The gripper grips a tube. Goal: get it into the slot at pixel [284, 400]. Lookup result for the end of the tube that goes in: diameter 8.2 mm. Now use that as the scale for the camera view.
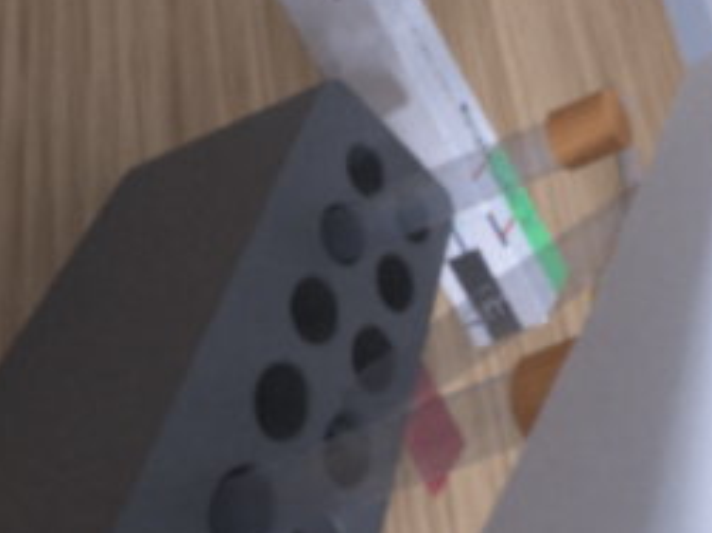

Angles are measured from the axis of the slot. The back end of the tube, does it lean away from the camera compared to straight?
No

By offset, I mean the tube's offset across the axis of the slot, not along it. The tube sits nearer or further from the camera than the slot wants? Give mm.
Further, 6.7 mm.

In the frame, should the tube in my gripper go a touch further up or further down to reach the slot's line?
up

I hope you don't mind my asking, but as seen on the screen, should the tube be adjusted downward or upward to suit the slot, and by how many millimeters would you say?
Upward, 5.0 mm

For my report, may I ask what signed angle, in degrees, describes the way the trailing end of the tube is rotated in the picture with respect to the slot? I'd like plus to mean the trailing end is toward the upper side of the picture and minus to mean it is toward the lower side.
+11°

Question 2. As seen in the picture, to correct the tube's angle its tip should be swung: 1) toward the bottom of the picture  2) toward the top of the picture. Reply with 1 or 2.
2

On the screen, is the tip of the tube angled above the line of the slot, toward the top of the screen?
No
